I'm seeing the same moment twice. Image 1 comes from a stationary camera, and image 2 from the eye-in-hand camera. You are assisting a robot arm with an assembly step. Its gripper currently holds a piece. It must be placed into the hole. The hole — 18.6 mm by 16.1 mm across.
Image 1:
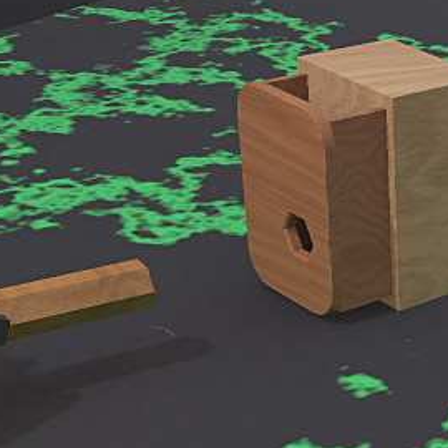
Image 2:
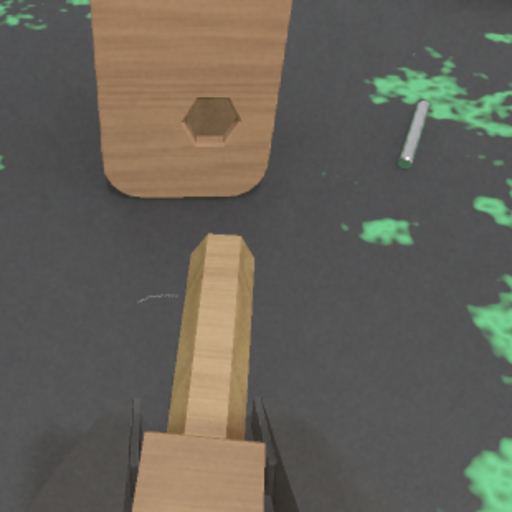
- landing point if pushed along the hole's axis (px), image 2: (211, 125)
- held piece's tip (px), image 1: (146, 282)
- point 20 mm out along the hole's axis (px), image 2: (214, 158)
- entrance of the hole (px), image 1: (298, 237)
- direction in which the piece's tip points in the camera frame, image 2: [0.13, -0.81, 0.58]

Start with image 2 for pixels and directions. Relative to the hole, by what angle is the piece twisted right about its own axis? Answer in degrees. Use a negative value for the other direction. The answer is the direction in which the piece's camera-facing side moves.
-1

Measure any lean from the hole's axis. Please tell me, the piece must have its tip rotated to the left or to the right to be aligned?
To the left.
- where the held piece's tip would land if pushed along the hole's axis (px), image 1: (298, 239)
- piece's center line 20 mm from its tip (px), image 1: (90, 295)
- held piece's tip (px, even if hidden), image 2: (222, 254)
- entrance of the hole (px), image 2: (211, 123)
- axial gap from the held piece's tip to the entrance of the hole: 63.6 mm
